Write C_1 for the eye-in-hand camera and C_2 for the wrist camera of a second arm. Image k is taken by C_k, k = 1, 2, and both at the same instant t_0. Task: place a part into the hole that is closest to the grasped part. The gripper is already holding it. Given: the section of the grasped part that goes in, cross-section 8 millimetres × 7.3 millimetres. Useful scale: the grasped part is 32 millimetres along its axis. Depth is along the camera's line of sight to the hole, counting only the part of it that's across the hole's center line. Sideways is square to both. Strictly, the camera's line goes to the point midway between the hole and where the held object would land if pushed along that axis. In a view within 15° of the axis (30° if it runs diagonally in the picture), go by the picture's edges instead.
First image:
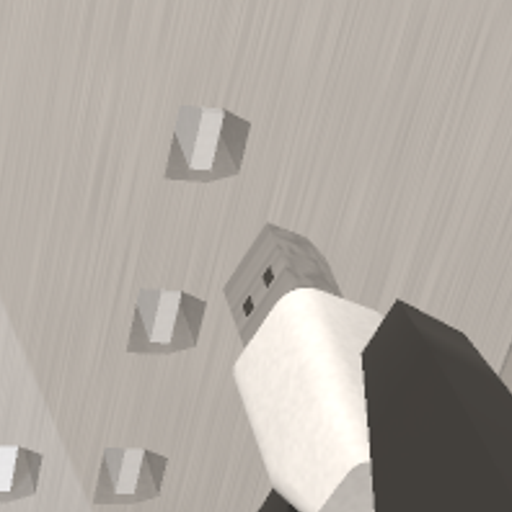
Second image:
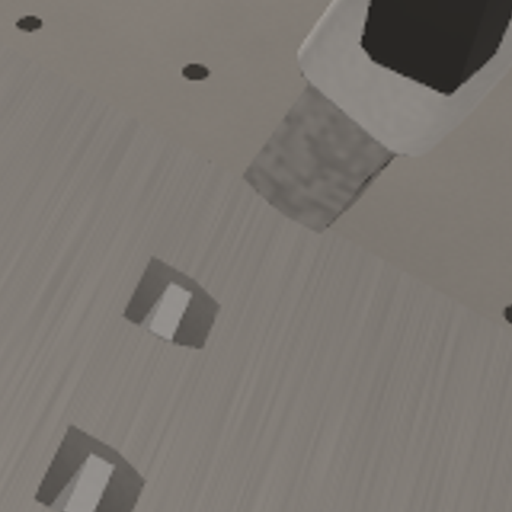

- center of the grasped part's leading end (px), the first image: (276, 266)
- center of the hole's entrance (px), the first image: (208, 145)
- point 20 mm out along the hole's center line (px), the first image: (256, 259)
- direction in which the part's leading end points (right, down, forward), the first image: [-0.26, -0.71, 0.66]
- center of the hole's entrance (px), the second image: (174, 306)
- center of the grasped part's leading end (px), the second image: (302, 187)
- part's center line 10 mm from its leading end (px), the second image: (369, 102)
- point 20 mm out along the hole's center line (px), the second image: (282, 160)
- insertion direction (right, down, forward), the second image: [-0.29, 0.53, 0.80]
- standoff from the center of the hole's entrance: 1.94 cm
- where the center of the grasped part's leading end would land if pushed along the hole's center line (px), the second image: (194, 326)
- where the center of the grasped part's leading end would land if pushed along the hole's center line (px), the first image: (228, 156)
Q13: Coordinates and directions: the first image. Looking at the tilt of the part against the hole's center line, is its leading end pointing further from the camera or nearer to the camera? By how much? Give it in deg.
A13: 1° nearer
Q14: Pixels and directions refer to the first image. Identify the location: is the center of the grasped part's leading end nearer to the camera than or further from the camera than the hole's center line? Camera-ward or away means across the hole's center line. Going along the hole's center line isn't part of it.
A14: further
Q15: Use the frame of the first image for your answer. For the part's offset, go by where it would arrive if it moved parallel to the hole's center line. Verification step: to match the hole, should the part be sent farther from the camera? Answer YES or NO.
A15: NO
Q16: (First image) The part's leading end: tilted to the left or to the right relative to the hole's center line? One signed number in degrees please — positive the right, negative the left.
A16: +1
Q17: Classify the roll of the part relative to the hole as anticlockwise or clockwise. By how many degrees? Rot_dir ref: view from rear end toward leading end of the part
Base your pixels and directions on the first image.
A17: 18° clockwise
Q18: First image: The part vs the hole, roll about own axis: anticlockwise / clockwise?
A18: clockwise
